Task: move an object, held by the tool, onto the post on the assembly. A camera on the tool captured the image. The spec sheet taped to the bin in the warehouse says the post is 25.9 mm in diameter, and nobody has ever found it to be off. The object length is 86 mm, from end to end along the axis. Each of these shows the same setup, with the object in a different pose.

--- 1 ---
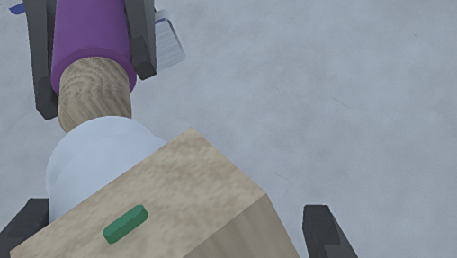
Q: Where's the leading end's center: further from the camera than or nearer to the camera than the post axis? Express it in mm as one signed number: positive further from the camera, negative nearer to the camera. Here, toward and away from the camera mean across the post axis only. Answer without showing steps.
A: -2.4
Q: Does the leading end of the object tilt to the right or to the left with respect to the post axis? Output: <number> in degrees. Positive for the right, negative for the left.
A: -12
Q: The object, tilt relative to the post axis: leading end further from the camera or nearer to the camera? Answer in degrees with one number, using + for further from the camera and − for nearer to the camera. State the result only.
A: 24
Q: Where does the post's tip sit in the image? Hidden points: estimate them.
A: [95, 120]
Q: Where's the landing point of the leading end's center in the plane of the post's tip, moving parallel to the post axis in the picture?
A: [103, 115]
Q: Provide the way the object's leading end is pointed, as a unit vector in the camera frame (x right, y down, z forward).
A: [-0.43, -0.19, 0.88]

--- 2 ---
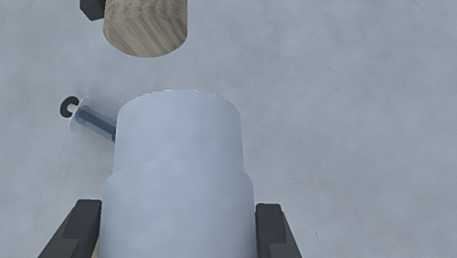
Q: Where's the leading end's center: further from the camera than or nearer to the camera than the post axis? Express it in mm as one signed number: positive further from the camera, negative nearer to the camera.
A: 10.3
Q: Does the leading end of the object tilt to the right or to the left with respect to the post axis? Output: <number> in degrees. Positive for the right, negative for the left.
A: 0
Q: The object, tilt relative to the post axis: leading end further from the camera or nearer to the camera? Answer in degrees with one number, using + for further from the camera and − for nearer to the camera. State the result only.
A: 0
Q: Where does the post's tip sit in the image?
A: [145, 38]
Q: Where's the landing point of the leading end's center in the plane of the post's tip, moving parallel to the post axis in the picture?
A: [179, 57]
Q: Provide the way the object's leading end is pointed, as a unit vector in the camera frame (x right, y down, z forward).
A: [-0.04, -0.82, 0.57]

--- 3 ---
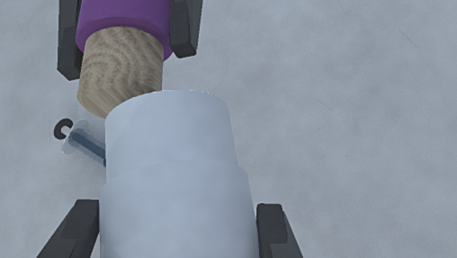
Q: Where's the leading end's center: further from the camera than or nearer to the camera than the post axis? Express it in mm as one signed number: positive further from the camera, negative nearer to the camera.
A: -5.2
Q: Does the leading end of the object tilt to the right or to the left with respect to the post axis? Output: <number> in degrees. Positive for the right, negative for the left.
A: -8
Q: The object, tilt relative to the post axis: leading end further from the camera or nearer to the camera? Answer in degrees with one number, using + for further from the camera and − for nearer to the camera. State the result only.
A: 0
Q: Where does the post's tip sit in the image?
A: [118, 105]
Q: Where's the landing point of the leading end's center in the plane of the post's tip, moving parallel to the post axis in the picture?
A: [168, 100]
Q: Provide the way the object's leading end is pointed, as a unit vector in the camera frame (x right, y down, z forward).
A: [-0.14, -0.83, 0.54]
